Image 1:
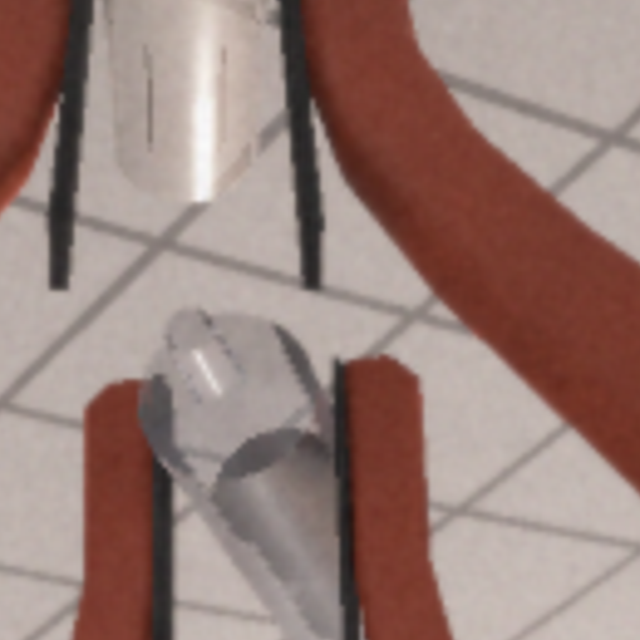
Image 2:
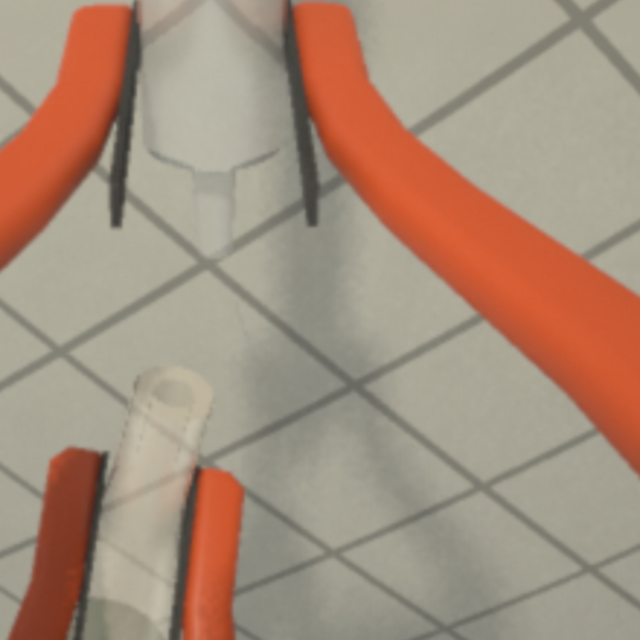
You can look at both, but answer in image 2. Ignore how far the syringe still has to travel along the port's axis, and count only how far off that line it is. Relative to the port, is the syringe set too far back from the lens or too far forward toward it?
Too far forward toward the lens, 2 mm.

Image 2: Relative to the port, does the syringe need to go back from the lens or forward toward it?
Back from the lens, 2 mm.

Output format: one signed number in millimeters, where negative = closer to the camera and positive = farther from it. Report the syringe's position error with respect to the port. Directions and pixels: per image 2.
-2

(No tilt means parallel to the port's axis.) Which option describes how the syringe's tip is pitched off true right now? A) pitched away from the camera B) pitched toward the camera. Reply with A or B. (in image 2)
B

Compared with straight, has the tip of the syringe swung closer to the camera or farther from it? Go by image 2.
closer

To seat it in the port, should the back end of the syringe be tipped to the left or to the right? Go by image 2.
right

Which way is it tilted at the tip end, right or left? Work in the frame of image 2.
right

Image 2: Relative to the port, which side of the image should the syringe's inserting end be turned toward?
Left
